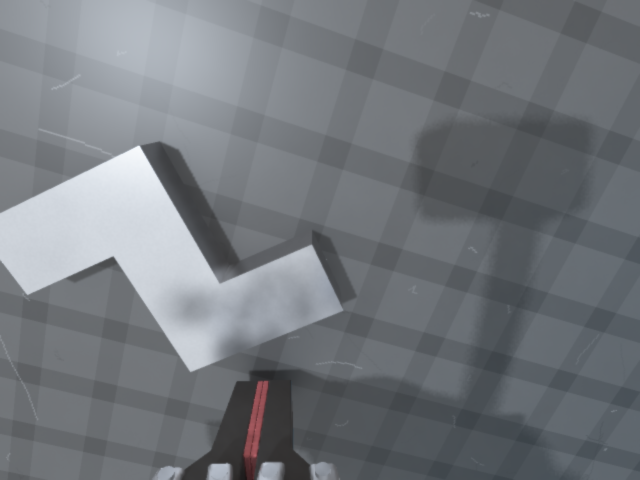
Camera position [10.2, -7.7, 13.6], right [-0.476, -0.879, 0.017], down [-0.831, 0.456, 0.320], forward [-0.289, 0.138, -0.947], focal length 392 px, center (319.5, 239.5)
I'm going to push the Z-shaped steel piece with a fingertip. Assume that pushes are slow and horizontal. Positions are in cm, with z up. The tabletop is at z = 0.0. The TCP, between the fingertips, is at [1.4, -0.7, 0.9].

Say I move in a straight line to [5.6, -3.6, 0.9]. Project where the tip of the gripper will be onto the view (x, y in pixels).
[274, 284]

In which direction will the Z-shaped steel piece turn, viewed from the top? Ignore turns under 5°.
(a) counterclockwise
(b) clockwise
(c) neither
a
